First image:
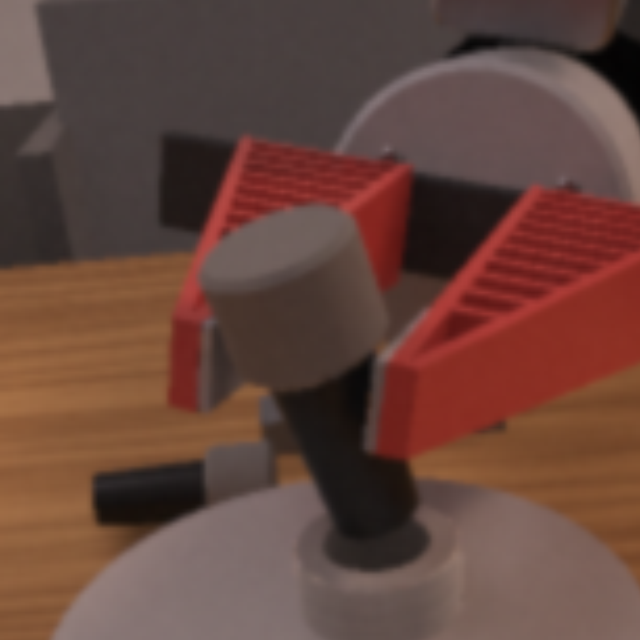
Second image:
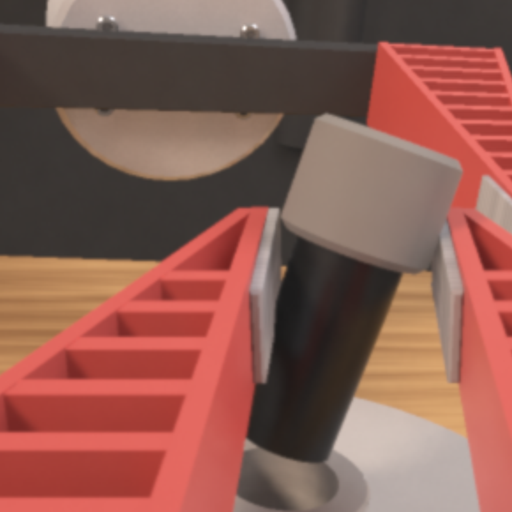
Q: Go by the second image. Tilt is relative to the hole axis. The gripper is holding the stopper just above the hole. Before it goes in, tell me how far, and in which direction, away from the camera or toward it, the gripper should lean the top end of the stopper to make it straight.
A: 10 degrees, toward the camera

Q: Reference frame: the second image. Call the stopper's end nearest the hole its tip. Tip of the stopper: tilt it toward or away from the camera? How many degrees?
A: Away, 10°

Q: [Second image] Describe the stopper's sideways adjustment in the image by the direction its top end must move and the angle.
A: Left, 11°

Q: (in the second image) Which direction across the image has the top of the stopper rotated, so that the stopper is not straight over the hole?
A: Right

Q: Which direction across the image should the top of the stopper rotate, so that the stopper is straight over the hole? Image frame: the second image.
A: Left
